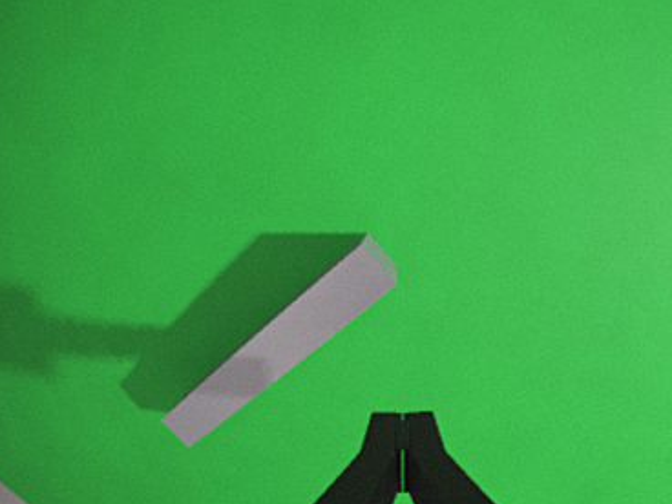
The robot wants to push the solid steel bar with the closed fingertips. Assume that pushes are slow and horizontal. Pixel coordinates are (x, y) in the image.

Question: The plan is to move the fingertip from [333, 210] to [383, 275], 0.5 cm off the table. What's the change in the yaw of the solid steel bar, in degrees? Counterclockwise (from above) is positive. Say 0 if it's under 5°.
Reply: -19
